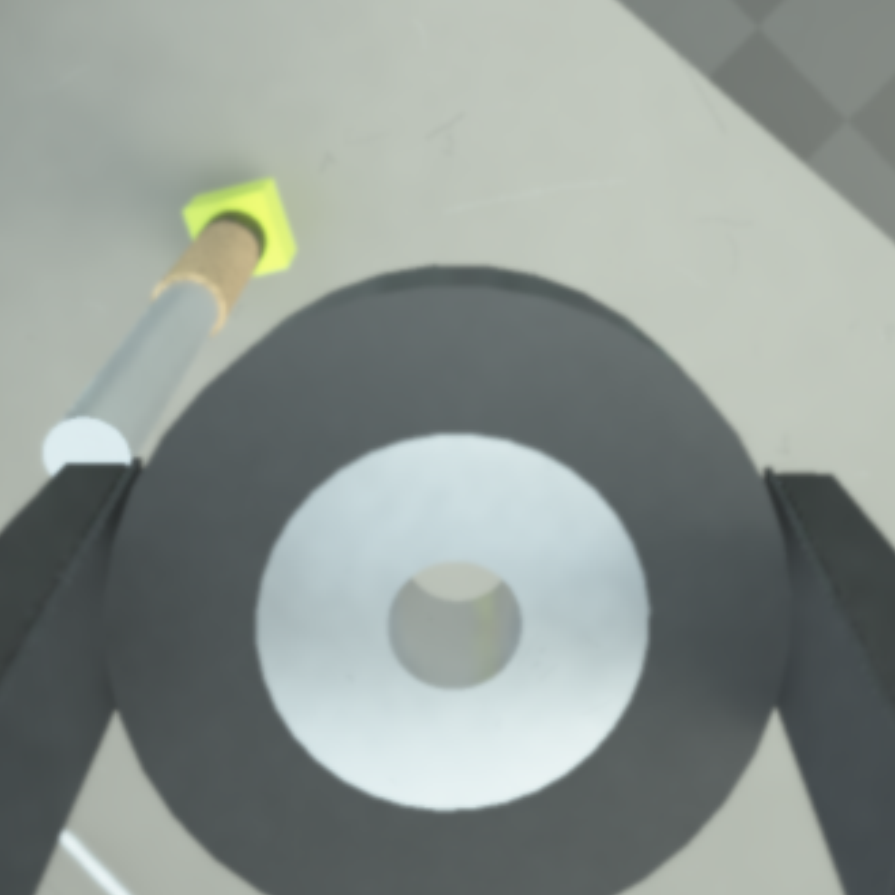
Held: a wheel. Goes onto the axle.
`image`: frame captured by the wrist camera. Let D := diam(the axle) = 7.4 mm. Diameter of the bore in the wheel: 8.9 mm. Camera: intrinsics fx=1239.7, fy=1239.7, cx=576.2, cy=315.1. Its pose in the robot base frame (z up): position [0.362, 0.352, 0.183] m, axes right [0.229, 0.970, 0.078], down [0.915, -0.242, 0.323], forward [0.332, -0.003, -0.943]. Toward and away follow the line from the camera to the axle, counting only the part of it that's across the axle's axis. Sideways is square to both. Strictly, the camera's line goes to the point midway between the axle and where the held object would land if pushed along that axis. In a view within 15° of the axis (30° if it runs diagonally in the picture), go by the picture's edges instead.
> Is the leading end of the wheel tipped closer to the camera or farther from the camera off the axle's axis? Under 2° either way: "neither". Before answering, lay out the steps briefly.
If it were straight, the wheel would be seen about 29° from end-on
It's seen about 18° from end-on
Its tail end leans 29 - 18 = 11° closer to the camera, so its leading end points farther from the camera
Answer: farther
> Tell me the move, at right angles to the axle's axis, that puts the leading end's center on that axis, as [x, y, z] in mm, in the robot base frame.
[-9.6, -31.2, 0.0]
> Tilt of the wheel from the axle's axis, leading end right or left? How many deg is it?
4° right
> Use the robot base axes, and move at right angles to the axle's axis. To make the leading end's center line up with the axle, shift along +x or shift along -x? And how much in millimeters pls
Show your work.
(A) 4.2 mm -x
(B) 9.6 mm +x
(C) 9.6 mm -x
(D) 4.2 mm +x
Move right ≈ -31.1 mm, along [0.57, 0.82, 0.00]
Move farther from the camera ≈ 9.9 mm, along [0.82, -0.57, 0.00]
x: -31.1 × 0.57 + 9.9 × 0.82 = -9.6 mm
Answer: C
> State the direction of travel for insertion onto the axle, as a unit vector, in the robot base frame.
[0.00, 0.00, -1.00]
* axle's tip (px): x=87, y=456
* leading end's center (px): x=458, y=546
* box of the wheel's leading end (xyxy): [169, 265, 737, 812]
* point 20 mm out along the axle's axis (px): x=5, y=575
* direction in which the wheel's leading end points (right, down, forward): [-0.08, -0.13, 0.99]
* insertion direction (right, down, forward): [-0.08, -0.32, 0.94]
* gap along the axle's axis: 14.7 mm
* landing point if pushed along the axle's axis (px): x=460, y=465
